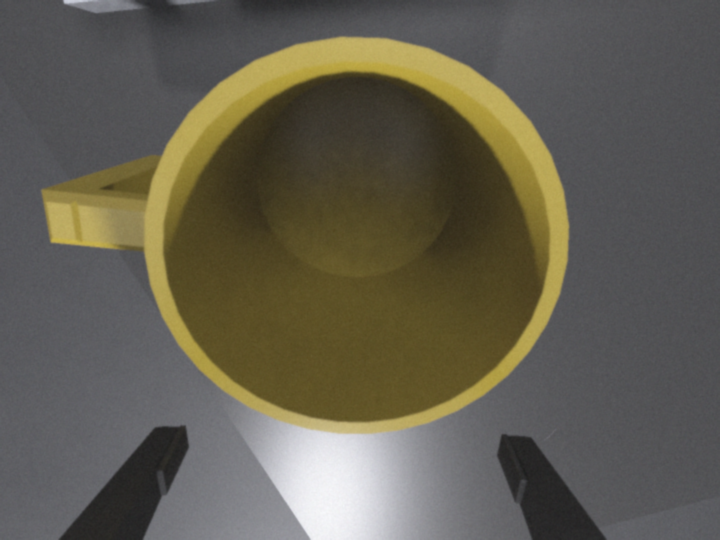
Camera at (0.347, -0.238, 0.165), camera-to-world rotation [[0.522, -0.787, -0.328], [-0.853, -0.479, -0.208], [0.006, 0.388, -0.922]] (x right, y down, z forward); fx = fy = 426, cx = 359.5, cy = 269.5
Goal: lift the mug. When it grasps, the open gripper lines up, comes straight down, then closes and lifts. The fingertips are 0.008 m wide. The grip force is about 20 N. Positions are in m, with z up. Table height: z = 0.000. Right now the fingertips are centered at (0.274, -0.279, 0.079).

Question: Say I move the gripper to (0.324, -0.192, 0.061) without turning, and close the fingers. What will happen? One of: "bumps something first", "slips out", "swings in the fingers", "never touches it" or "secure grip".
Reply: bumps something first
